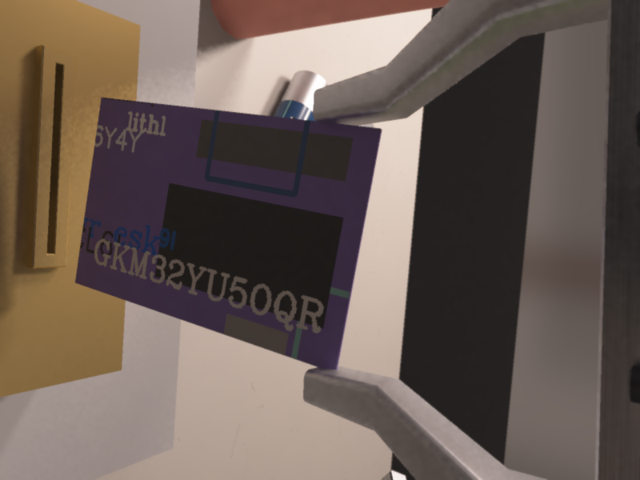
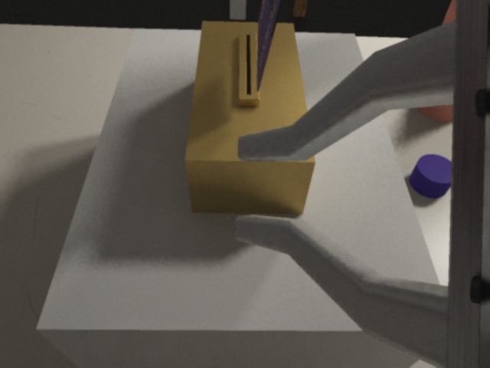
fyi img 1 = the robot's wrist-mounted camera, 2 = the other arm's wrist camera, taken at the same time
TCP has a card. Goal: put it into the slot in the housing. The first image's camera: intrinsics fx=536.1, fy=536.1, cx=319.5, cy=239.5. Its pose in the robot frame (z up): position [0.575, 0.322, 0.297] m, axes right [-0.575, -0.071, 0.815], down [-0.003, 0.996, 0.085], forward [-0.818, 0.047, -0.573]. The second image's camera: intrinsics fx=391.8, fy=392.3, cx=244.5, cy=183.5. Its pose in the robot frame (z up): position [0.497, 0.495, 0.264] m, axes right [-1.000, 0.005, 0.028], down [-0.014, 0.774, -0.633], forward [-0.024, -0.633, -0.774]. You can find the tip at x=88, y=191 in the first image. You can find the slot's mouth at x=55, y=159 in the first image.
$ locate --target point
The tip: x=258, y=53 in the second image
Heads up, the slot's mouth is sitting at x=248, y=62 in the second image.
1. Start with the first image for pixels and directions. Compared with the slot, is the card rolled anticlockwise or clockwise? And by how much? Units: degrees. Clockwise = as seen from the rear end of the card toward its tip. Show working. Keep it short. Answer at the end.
Across its tip, its midline runs from x=76, y=278 to x=101, y=102
Matched to the slot, that would run from x=78, y=277 to x=99, y=101
So it's rolled about 1° clockwise
Answer: 1 deg clockwise
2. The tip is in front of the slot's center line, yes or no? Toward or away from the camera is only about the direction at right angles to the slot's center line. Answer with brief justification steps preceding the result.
The first image: tip at x=88, y=191, slot at x=55, y=159
The second image: tip at x=258, y=53, slot at x=248, y=62
Let g be the gap along the axis, d the offset away from the first image's camera, and s the offset downward in the first image
s ≈ 8.8 mm
In the first image it looks 8.0 mm out along the axis: 0.48 g + 0.88 d - 0.05 s = 8.0
In the second image it looks 4.2 mm out along the axis: 0.83 g + 0.06 d - 0.55 s = 4.2
Solving: g = 10.6 mm, d = 3.8 mm
Answer: No
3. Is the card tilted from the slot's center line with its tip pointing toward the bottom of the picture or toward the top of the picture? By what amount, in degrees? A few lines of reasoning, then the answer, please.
Tip at x=88, y=191
50 mm back along its center line: x=226, y=222
If it were straight, that would be at x=209, y=198
The difference has a component of 25.2 px toward the bottom of the picture
At about 4.15 px/mm, that's 25.2 / 4.15 = 6.1 mm
Its rear end leans asin(6.1 / 50) = 7° that way, so its tip points toward the top of the picture
Answer: 7 deg up
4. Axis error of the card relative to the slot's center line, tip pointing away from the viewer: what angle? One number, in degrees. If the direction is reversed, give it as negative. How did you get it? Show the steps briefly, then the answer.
Tip at x=88, y=191
50 mm back along its center line: x=226, y=222
If it were straight, that would be at x=209, y=198
The difference has a component of 19.4 px away from the viewer
At about 3.05 px/mm, that's 19.4 / 3.05 = 6.4 mm
Its rear end leans asin(6.4 / 50) = 7° that way, so its tip points toward the viewer
Answer: -7
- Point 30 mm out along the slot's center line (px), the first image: x=116, y=159
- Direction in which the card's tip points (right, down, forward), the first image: [-0.87, -0.20, 0.45]
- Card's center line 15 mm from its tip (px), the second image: x=264, y=28
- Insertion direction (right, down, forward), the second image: [-0.03, 0.63, 0.77]
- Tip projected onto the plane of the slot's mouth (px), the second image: x=257, y=71
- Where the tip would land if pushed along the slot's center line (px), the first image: x=68, y=190
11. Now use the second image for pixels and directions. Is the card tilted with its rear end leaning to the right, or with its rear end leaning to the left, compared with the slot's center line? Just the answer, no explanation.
Right
